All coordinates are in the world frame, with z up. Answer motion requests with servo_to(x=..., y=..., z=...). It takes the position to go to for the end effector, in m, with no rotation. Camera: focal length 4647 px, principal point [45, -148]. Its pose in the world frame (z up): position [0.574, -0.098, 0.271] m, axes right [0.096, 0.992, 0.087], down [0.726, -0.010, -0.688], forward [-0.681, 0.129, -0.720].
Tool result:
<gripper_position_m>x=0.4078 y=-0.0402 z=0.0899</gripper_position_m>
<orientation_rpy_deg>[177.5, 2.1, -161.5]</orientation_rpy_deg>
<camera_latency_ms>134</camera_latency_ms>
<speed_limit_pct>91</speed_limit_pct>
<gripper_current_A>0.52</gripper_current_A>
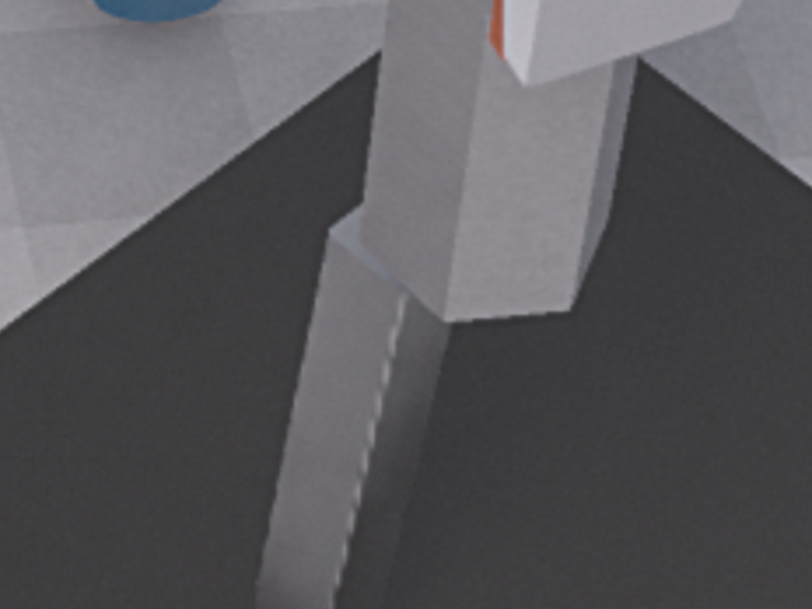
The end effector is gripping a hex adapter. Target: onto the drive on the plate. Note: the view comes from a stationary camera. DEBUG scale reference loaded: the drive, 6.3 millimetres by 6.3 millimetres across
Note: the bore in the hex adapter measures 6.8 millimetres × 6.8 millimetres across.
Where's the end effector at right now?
x=0.4078 y=-0.0402 z=0.0899
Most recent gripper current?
0.52 A
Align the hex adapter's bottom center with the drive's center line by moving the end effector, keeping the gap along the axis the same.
servo_to(x=0.4027, y=-0.0433, z=0.0899)
